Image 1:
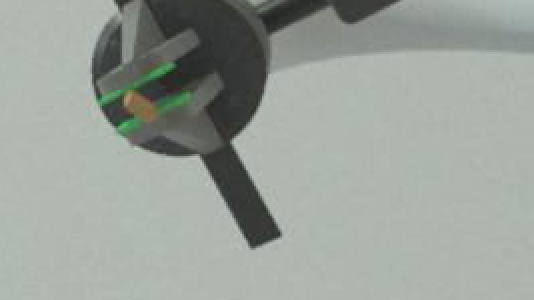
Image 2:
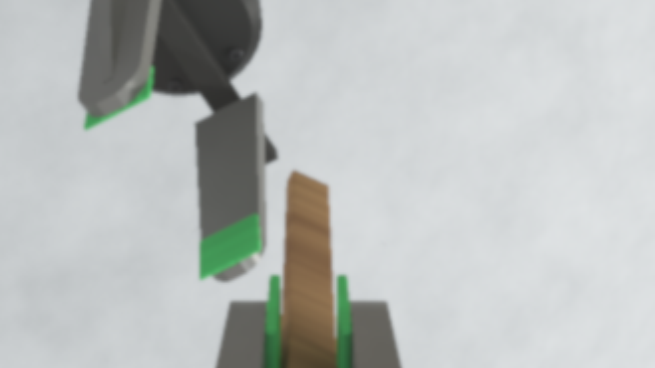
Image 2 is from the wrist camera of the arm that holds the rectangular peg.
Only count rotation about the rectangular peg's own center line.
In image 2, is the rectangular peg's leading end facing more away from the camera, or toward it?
Away
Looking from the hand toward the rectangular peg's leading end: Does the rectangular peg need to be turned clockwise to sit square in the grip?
No
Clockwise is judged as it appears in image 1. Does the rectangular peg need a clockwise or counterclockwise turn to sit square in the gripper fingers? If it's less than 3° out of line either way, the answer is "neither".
Clockwise
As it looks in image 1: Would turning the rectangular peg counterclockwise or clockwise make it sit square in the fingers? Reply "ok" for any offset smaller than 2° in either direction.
Clockwise
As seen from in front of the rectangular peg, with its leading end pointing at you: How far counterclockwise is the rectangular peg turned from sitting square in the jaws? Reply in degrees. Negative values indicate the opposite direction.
26
